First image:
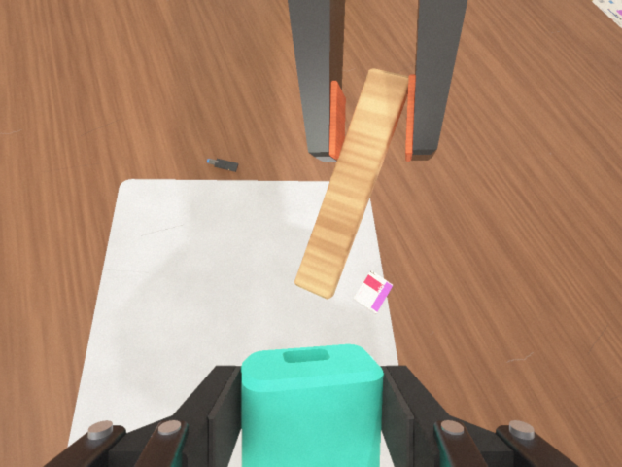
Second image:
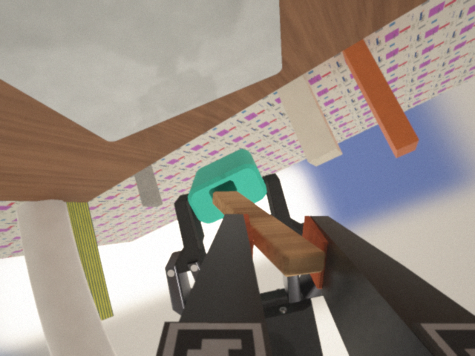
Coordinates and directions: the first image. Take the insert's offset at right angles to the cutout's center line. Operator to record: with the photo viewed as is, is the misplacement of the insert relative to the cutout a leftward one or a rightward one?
Rightward
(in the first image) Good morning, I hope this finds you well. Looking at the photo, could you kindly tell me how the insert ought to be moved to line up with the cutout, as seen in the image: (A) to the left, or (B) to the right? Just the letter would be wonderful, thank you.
A
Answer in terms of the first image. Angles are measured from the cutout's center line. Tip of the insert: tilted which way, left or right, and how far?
18.3° to the left
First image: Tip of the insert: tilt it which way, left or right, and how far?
18.3° to the right
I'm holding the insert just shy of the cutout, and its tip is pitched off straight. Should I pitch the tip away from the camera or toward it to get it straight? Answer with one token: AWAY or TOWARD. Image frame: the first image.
TOWARD
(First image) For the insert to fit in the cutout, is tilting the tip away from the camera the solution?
No
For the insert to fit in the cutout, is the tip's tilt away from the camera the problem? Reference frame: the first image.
Yes
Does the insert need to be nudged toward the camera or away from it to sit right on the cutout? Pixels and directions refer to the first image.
Toward it
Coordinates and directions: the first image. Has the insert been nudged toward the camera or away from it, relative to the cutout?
Away from it
